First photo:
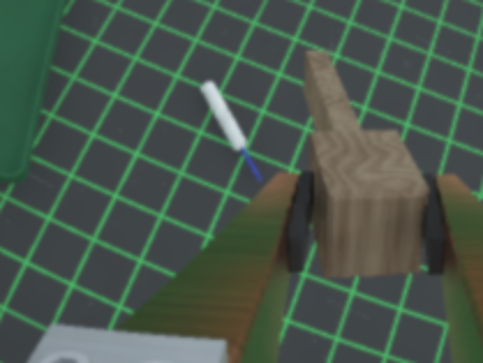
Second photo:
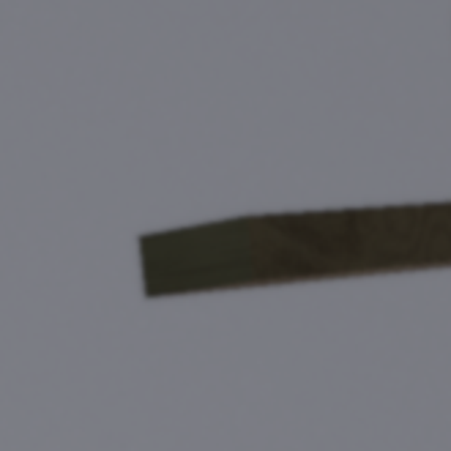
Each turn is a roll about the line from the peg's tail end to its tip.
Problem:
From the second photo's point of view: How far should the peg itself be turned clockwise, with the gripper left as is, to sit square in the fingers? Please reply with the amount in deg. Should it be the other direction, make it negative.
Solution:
2.6
